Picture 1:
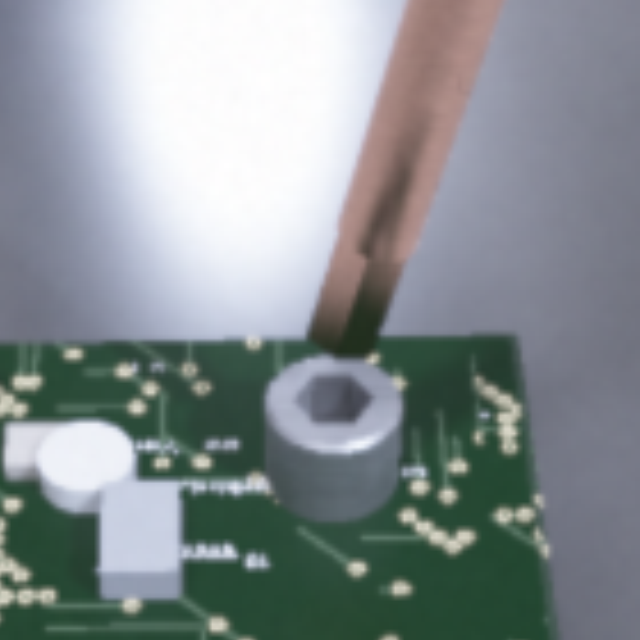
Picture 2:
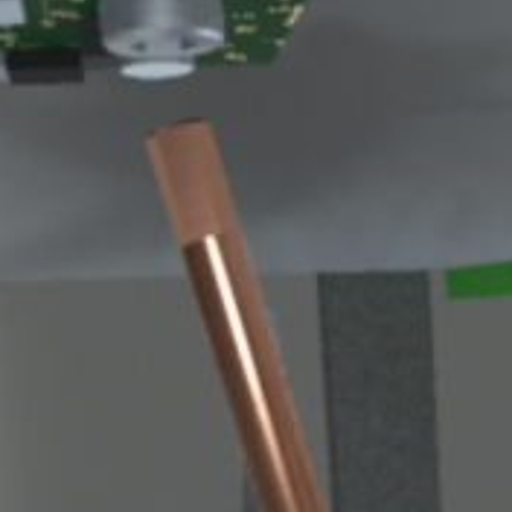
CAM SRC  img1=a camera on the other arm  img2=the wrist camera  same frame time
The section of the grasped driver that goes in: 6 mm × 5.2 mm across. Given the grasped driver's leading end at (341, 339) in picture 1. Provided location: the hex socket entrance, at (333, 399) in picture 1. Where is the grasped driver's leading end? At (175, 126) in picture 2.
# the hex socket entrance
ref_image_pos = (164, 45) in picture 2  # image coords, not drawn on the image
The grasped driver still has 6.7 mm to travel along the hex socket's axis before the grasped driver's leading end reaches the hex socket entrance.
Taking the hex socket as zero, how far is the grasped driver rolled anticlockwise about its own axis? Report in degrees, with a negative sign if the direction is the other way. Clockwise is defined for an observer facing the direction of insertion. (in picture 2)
+14
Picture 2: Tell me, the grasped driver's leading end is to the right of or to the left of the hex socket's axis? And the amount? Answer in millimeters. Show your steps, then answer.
Tip at (175, 126), hex socket at (164, 45)
Gap along the axis ≈ 6.7 mm
Pushed straight in, it lands at (169, 47)
Its miss has a component of 4.7 px to the right
Scale that way ≈ 11.41 px/mm
Offset = 4.7 / 11.41 = 0.4 mm
Final answer: 0.4 mm right
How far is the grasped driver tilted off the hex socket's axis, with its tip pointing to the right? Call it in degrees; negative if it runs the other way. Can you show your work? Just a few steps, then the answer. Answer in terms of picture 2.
Tip at (175, 126)
30 mm back along its center line: (274, 450)
If it were straight, that would be at (204, 464)
The difference has a component of 71.5 px to the right
At about 10.65 px/mm, that's 71.5 / 10.65 = 6.7 mm
Its tail end leans asin(6.7 / 30) = 13° that way, so its tip points to the left
Final answer: -13
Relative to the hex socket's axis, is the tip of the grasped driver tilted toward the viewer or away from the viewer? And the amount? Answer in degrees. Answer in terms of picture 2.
1° toward
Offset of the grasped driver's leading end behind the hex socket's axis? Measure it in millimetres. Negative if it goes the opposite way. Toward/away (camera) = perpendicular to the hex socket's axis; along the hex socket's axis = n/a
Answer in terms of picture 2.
+0.7
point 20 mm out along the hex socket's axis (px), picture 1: (339, 185)
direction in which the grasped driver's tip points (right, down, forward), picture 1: [-0.22, 0.55, 0.81]
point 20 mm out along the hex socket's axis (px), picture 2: (184, 280)
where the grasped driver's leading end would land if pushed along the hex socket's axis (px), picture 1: (339, 405)
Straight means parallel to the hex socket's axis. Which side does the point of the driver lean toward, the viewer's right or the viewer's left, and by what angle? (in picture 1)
The viewer's left, 13°
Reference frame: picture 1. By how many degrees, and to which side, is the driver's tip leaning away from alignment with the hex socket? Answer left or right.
13 degrees, left
